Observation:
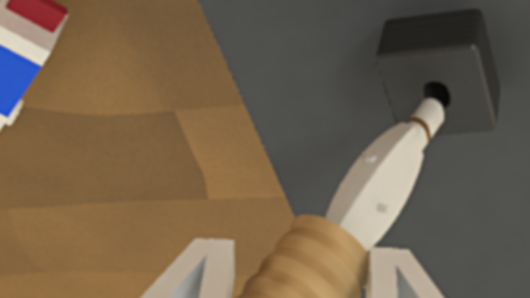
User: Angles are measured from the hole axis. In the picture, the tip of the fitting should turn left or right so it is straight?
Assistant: left
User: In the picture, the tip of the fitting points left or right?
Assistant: right
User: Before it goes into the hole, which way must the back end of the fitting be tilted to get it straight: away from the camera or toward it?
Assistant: The back end must be tilted 7° toward the camera.
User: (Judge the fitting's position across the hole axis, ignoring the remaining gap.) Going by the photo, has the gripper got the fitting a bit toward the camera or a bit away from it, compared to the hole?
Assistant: A bit away from the camera, 1.4 mm.
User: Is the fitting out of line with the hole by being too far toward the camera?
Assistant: No
